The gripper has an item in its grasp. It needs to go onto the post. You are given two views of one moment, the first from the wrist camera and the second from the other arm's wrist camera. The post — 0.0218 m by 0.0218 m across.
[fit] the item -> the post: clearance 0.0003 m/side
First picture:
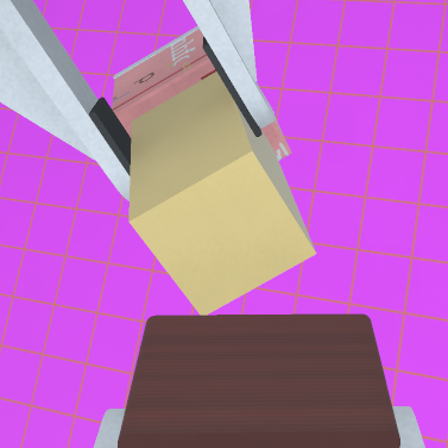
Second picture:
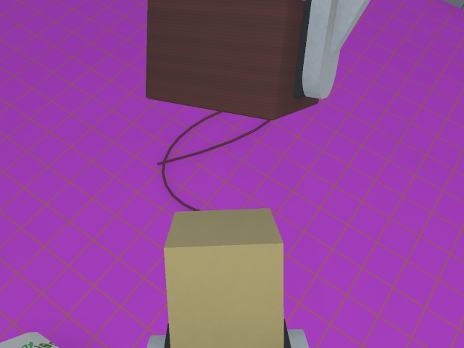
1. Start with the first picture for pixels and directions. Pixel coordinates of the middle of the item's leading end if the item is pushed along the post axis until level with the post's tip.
x=237, y=295

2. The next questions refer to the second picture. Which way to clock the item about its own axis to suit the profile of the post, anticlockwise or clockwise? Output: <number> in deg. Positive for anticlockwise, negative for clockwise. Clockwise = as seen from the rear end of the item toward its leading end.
+29

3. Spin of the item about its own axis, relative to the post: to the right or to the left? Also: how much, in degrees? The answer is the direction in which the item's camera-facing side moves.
left, 29 degrees

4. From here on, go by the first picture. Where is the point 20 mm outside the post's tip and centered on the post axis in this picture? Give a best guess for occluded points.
x=241, y=315

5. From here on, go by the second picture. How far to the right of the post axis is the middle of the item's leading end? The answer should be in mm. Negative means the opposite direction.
+3.7

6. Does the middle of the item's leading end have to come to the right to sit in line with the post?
no

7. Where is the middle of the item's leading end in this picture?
x=237, y=101

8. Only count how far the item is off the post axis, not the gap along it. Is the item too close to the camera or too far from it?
Too far

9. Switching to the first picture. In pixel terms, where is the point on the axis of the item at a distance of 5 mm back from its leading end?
x=259, y=430

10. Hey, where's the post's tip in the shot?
x=226, y=238

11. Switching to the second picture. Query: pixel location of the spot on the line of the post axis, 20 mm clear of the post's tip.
x=219, y=128

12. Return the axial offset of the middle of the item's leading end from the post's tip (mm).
24.7 mm

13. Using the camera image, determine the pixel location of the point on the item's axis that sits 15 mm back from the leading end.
x=243, y=28

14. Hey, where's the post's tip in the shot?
x=223, y=225

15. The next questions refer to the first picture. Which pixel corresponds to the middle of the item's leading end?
x=259, y=403

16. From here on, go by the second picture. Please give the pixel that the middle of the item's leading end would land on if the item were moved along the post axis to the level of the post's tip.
x=239, y=209

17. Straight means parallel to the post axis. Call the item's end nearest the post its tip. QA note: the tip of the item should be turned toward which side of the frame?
Right

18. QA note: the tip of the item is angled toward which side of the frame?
Left

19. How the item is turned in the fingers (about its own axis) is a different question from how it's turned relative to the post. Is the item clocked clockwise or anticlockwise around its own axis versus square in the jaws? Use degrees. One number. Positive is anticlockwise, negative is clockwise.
0

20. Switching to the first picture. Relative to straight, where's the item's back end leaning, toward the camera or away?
It's leaning toward the camera.

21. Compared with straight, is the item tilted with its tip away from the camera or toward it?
It's tilted with its tip away from the camera.
